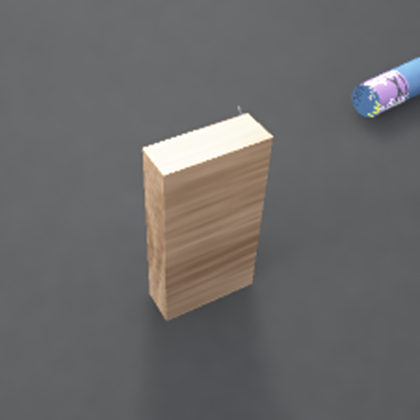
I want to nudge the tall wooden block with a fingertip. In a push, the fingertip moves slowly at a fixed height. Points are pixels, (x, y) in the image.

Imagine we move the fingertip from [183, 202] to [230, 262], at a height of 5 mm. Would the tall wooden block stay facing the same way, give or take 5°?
No
